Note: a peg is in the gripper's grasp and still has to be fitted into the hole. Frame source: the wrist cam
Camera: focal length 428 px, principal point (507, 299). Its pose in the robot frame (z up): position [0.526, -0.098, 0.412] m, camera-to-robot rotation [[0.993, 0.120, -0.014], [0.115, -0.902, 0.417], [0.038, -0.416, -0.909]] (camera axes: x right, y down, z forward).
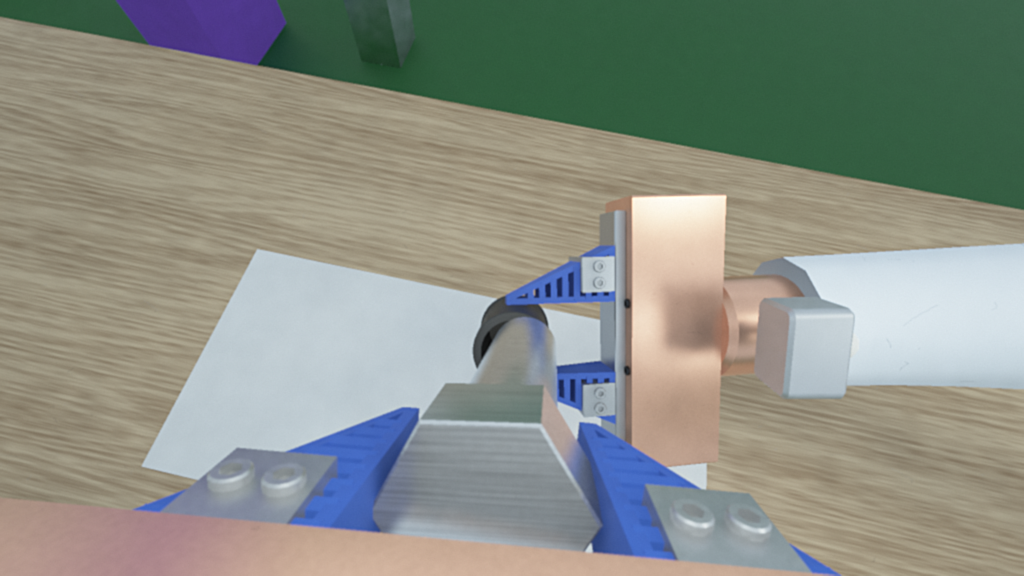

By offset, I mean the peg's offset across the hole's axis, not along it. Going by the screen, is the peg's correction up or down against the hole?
The correction is down on the screen.
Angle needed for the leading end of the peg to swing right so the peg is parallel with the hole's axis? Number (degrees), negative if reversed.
-4
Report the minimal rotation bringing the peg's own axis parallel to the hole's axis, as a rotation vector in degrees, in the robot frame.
[-2, 3, 2]
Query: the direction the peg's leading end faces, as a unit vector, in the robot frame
[0.07, 0.56, -0.82]
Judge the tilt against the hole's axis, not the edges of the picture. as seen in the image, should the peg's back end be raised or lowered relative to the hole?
it should be raised.
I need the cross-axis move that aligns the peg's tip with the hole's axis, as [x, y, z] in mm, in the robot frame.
[-5.1, -3.9, -2.5]
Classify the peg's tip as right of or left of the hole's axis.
Right
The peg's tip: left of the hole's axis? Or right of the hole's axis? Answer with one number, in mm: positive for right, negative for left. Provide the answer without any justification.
6
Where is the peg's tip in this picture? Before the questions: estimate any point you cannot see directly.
(525, 346)
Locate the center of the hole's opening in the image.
(512, 351)
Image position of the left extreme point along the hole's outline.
(480, 351)
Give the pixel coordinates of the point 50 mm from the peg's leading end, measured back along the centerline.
(514, 388)
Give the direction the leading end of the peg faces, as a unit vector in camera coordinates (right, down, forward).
[0.11, -0.16, 0.98]
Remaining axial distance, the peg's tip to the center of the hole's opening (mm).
Can't tell exactly from nearly end-on: probably 0 to 9 mm. A side view would settle it.
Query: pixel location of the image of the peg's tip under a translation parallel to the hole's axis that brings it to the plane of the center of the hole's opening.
(525, 343)
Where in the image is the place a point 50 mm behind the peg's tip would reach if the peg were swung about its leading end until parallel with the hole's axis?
(526, 383)
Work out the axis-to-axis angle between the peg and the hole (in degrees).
5°
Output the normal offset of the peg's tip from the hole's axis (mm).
7 mm
